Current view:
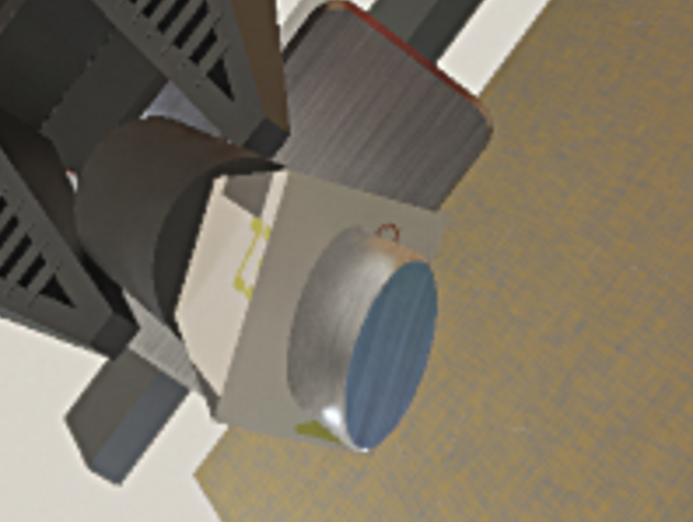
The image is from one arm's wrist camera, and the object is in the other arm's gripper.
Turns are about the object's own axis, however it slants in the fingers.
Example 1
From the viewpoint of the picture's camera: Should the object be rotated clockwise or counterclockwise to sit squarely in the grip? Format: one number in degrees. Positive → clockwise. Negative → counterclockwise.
19
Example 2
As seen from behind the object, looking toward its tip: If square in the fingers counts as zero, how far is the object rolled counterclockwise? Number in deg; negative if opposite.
-19
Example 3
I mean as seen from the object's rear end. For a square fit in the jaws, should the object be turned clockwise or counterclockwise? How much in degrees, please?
19 deg counterclockwise
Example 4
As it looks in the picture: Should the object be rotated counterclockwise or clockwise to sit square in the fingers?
clockwise
